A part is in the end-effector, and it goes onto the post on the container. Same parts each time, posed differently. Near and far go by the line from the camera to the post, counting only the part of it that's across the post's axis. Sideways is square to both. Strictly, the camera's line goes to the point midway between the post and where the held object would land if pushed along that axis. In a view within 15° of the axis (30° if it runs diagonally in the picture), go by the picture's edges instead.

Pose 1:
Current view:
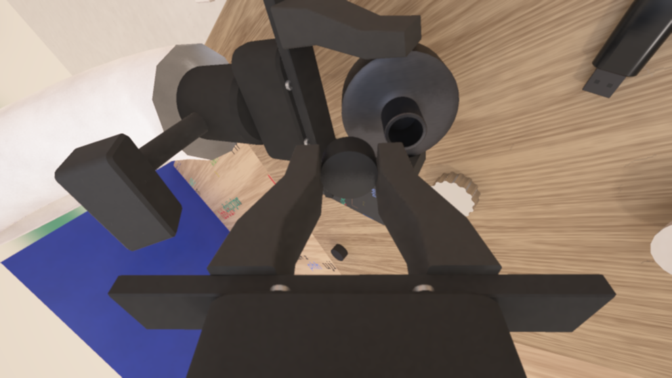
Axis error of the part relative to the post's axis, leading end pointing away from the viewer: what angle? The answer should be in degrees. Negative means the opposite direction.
3

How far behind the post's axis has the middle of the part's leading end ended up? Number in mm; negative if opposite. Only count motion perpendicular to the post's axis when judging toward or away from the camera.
3.9

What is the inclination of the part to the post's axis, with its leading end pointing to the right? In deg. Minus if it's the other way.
-1

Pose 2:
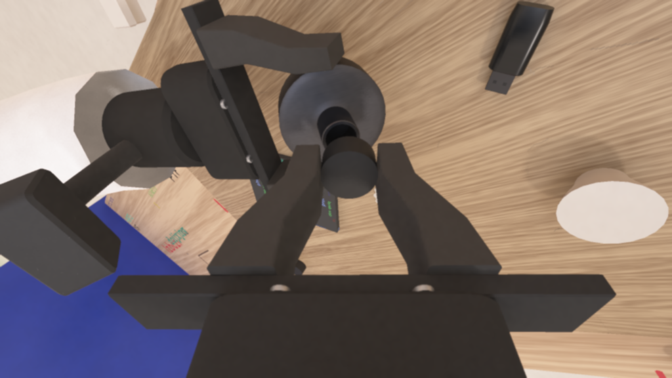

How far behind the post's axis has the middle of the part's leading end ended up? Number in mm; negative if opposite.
3.0

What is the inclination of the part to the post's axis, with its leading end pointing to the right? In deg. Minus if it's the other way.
11

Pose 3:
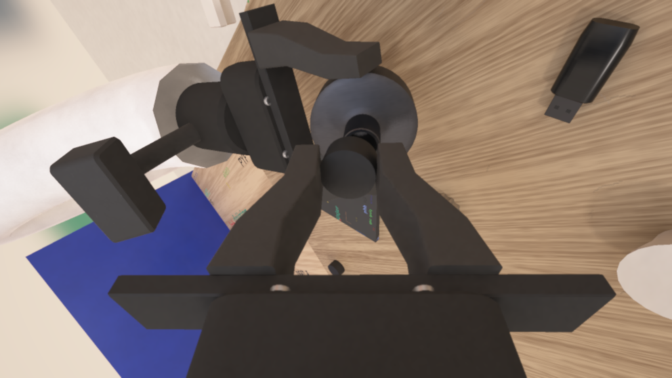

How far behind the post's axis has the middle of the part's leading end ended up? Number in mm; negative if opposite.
0.4

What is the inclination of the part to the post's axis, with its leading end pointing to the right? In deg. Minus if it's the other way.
5

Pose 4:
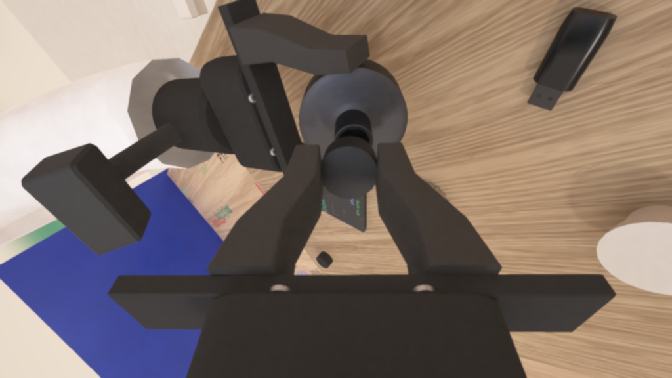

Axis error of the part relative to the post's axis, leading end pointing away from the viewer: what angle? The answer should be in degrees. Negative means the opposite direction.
10

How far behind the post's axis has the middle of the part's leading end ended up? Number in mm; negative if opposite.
2.2

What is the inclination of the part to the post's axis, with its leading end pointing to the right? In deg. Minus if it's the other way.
3
